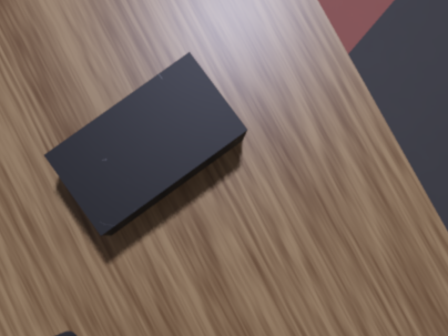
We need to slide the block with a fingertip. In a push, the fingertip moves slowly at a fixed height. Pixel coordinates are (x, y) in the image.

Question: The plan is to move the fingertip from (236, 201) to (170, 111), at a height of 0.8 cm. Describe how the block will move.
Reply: It slides, and turns counterclockwise by about 45° (seen from above).
